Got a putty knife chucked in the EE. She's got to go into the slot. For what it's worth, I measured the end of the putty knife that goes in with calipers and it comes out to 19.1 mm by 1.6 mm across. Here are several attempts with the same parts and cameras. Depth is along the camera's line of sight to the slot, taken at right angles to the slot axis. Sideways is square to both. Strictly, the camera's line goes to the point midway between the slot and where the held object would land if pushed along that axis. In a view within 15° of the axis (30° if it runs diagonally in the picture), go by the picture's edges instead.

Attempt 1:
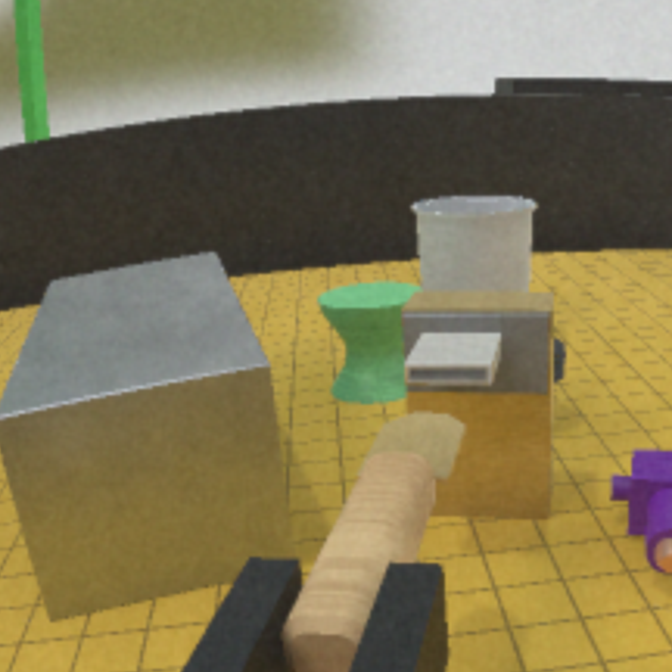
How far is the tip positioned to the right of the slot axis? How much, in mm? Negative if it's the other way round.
0
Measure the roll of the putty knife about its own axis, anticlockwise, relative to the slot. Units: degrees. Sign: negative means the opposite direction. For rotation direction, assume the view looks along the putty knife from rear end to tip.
0
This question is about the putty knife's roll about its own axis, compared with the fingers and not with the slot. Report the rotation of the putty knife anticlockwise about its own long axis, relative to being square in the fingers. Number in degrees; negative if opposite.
0
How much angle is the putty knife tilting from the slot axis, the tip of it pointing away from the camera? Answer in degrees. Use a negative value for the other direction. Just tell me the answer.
0
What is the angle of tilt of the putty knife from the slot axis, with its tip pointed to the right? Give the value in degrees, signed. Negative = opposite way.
0
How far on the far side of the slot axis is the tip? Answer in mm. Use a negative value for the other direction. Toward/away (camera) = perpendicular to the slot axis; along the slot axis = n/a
0
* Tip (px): (430, 414)

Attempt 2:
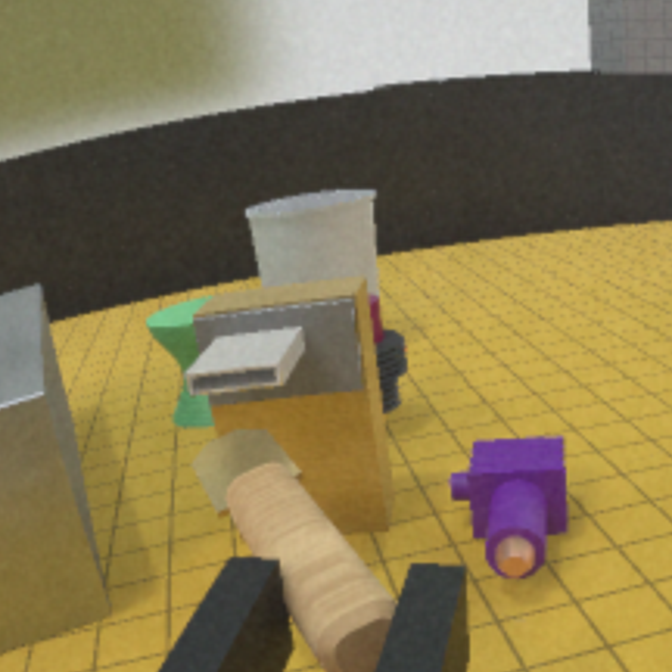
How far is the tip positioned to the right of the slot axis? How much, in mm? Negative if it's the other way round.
-4
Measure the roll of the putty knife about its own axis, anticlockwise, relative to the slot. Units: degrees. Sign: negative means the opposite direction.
9
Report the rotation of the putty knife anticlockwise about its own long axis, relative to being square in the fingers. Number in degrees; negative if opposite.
12
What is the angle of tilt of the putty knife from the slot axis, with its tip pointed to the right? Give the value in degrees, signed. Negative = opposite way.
-28
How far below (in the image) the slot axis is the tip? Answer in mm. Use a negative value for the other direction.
13
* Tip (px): (222, 437)

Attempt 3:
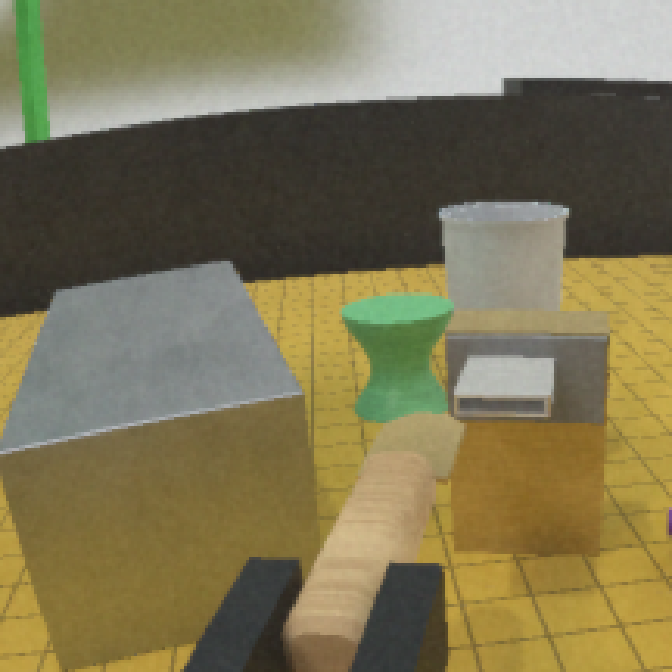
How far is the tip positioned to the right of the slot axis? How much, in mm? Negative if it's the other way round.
-16
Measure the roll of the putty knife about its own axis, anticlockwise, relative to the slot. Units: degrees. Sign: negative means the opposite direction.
0
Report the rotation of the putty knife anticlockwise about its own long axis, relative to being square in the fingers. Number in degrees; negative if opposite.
0
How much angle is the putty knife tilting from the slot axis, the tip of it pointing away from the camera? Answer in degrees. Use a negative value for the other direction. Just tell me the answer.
0
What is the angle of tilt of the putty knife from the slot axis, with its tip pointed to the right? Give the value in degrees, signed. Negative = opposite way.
0
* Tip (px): (430, 414)

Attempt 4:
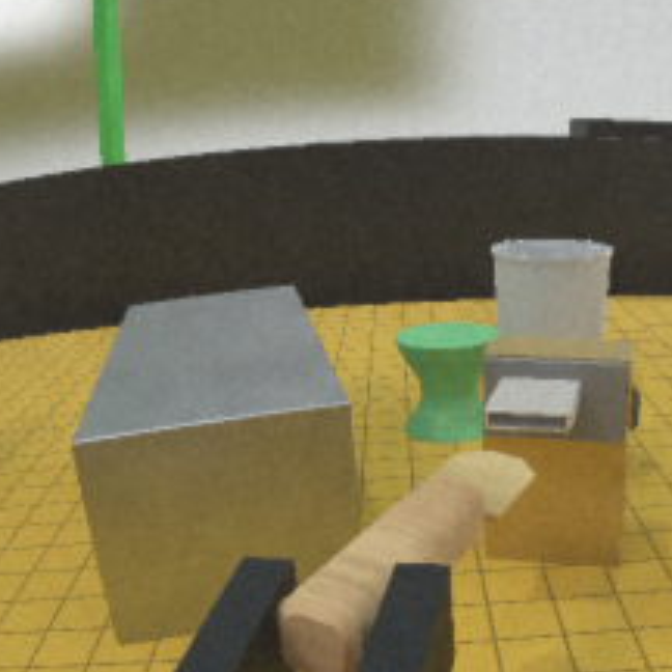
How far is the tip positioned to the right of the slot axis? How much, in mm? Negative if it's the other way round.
-1
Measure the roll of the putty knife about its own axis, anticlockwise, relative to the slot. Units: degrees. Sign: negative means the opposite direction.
-10
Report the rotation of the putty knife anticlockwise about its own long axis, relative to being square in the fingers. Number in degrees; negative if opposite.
-10
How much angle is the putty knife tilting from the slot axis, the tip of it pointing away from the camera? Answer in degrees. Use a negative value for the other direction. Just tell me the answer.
1
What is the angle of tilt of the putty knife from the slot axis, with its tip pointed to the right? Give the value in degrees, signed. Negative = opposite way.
9
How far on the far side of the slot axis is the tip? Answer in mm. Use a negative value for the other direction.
-1
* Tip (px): (506, 456)

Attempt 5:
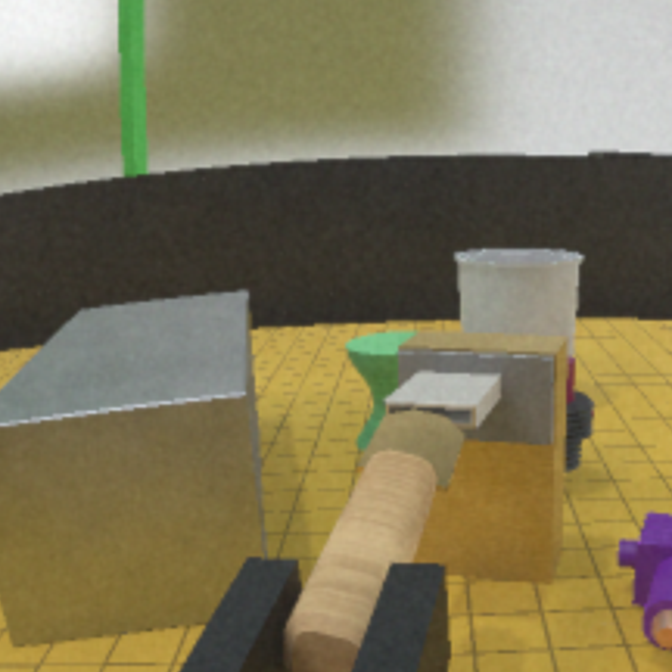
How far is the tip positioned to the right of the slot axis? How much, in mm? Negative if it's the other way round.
2
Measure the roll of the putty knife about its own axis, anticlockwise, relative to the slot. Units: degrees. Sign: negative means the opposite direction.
-14
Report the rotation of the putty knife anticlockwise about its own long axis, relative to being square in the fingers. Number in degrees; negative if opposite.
-14
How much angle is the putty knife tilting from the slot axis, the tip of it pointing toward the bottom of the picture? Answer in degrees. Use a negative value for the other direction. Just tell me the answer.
-5
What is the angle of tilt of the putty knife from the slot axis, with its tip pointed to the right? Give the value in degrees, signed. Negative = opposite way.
-6
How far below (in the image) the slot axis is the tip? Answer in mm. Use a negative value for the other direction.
-2
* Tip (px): (429, 414)

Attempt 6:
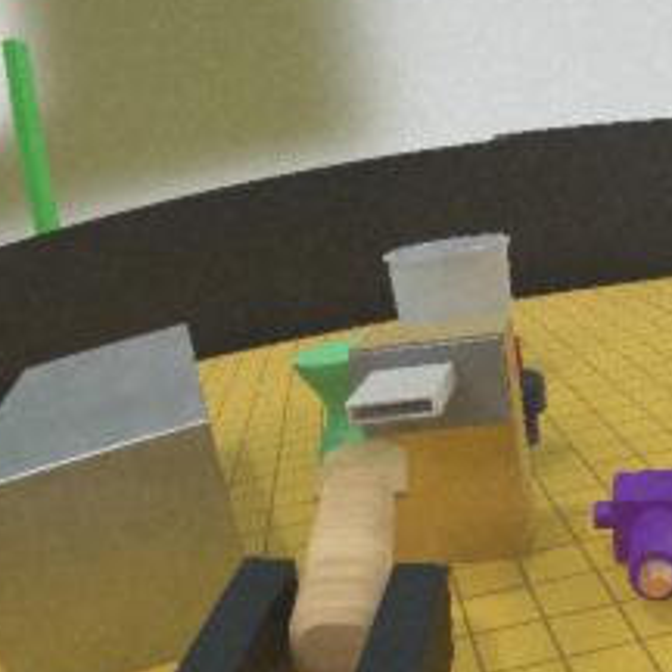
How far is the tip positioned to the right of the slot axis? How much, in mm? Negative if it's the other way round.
-4
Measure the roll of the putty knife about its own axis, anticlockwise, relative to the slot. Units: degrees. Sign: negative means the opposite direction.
-7
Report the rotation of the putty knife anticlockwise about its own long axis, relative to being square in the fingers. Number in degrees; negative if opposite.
0
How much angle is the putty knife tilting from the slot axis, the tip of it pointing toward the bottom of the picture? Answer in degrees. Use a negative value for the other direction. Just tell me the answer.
1
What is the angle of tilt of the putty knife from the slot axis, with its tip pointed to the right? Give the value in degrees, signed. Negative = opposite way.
-11
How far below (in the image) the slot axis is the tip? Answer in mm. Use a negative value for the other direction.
5
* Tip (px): (367, 442)

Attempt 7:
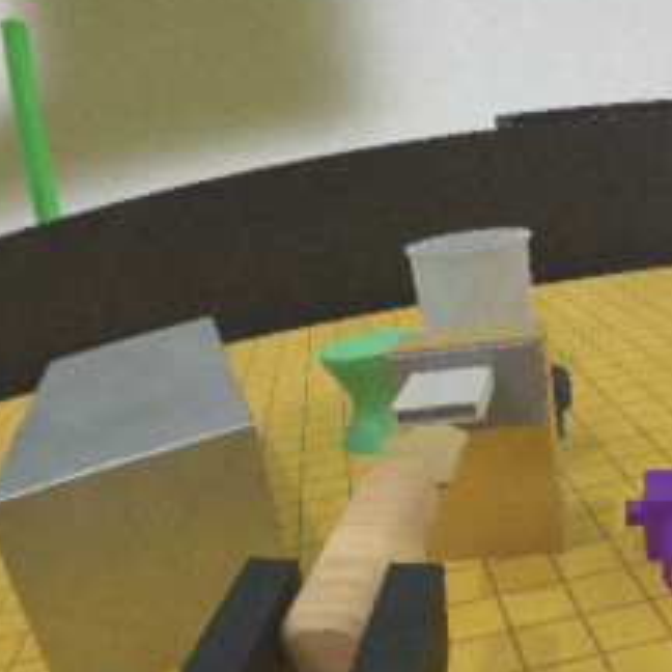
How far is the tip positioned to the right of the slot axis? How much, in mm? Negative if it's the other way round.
1
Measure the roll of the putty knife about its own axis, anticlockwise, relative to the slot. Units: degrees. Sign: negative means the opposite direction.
-1
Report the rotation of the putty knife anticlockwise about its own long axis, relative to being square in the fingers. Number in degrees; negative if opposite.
6
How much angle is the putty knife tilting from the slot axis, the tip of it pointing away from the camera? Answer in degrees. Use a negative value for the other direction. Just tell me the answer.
0
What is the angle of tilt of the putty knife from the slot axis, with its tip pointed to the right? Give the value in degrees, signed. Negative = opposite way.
0
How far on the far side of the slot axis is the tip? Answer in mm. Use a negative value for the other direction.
-3
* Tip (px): (432, 426)

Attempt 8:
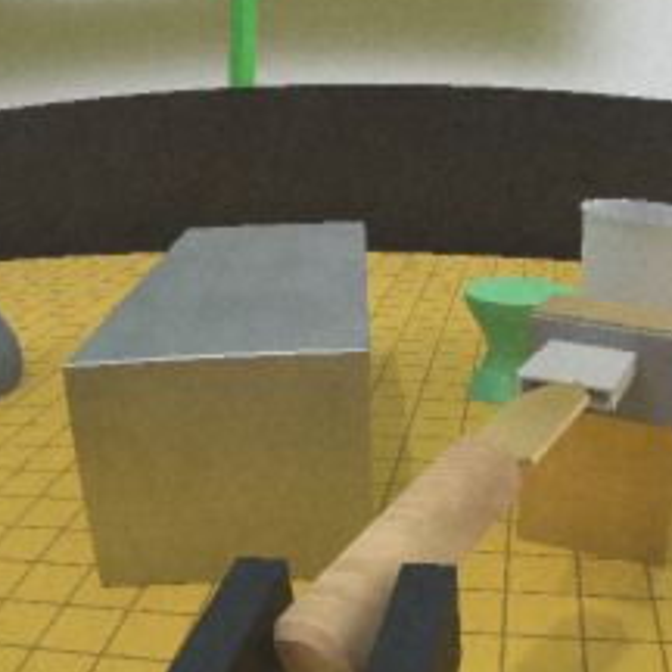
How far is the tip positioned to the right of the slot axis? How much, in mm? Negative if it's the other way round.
2
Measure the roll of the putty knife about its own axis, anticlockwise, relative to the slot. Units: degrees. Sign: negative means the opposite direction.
18
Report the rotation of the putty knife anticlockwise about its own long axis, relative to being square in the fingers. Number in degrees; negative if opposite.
17
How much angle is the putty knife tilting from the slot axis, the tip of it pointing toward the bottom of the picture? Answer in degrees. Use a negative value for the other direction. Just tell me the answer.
-9
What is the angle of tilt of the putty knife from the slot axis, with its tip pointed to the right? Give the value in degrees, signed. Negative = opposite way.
9
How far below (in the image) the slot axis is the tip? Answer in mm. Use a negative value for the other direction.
-4
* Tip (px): (564, 384)
